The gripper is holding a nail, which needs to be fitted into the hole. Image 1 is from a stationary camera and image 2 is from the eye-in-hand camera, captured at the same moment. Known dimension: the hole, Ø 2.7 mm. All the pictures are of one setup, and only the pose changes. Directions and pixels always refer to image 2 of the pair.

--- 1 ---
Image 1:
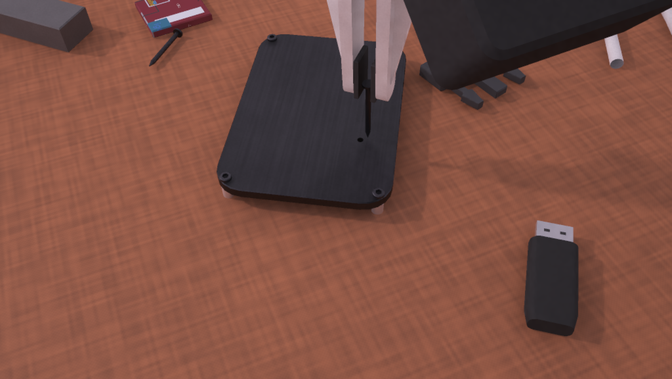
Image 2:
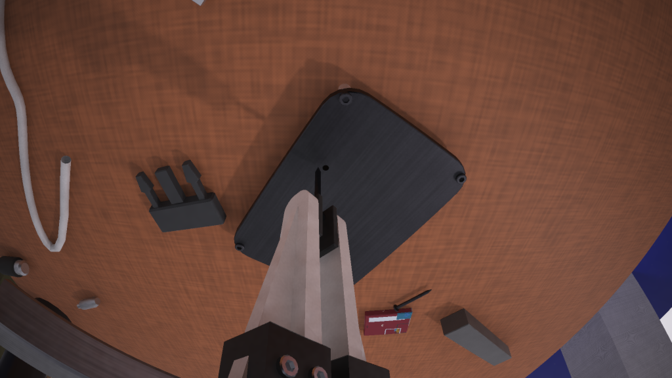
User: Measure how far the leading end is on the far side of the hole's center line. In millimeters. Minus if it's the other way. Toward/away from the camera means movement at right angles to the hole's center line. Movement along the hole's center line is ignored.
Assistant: -0.9
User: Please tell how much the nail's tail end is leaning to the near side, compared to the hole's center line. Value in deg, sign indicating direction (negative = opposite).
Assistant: -1.3
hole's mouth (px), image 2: (325, 167)

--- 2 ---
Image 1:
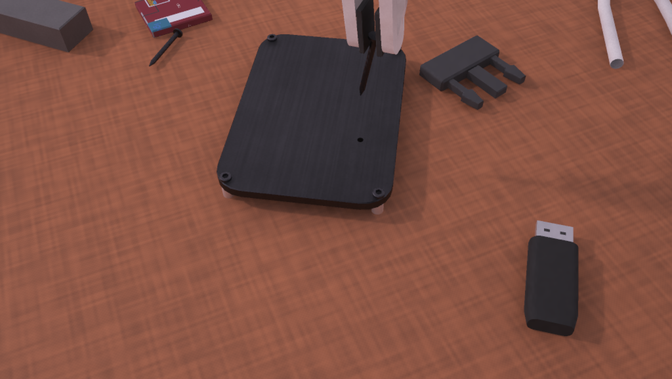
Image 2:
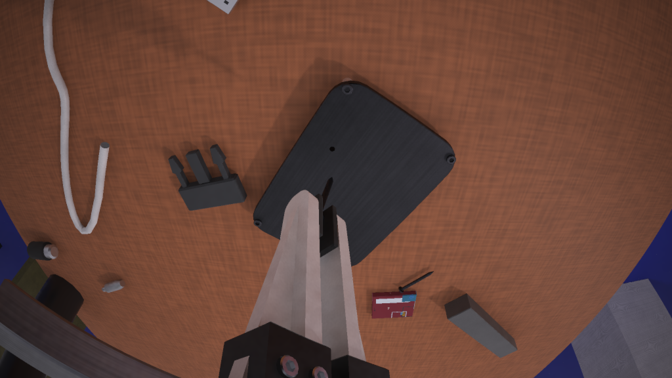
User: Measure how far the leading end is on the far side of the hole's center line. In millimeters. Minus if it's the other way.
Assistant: -1.1
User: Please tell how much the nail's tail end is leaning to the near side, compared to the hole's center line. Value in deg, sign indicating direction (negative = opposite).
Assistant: 4.7
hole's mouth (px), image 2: (332, 149)

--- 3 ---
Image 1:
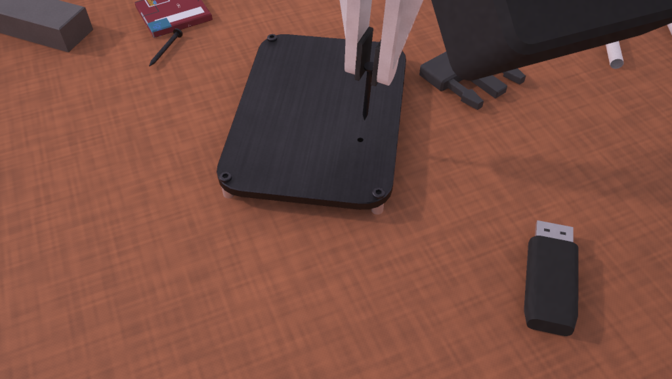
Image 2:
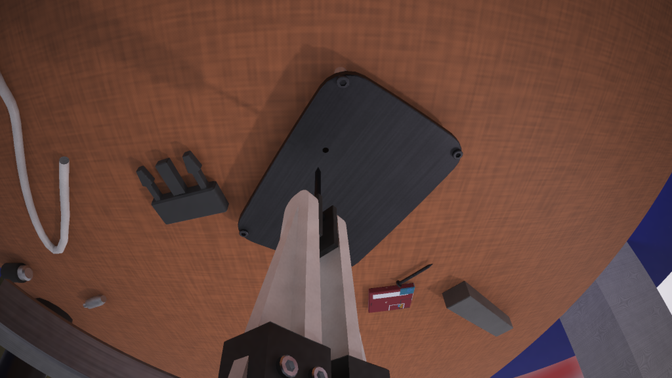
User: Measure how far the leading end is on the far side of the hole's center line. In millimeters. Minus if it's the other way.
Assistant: 3.2
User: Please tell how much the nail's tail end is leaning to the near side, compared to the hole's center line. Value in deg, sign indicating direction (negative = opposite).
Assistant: 2.2
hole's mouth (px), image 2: (325, 150)

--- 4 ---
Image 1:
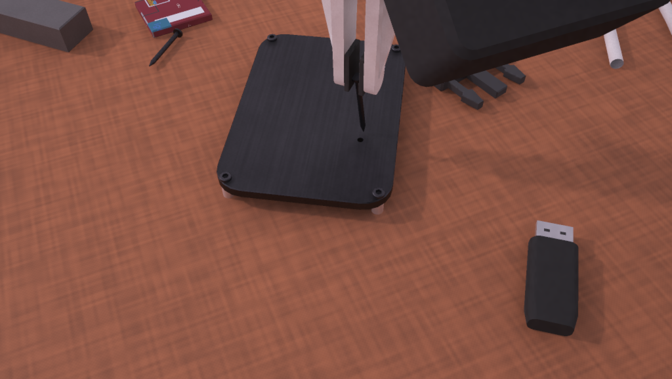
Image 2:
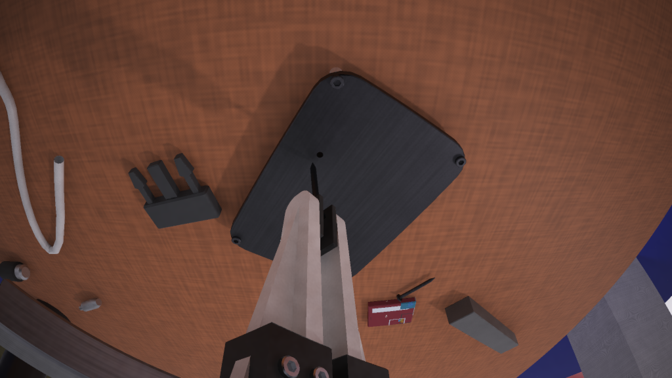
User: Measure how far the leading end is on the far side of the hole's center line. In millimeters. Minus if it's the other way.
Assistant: 3.2
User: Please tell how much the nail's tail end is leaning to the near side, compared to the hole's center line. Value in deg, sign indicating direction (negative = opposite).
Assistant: -5.1
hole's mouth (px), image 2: (319, 154)

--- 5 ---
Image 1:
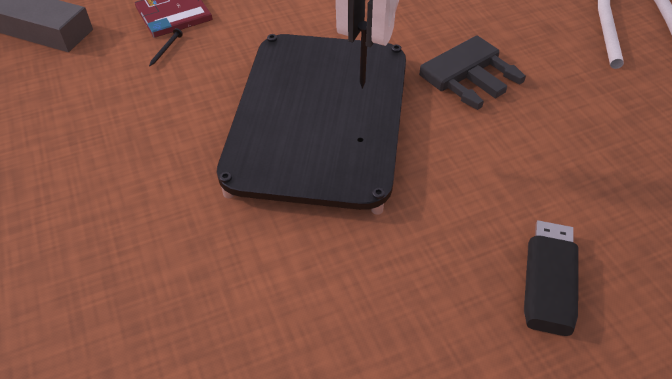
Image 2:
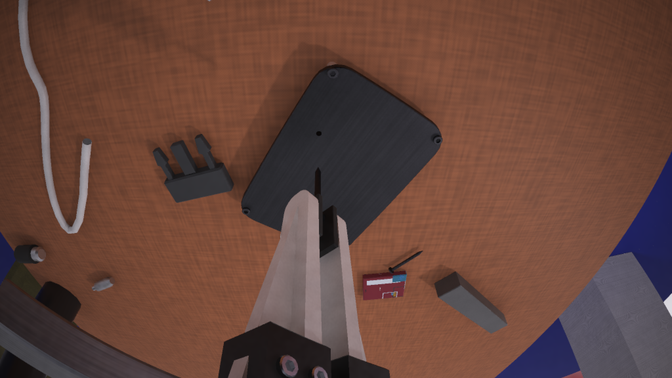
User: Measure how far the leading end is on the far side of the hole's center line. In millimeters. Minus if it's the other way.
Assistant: 0.0
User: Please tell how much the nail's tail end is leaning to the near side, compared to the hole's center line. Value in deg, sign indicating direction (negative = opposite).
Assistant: 0.0
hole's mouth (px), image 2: (318, 133)
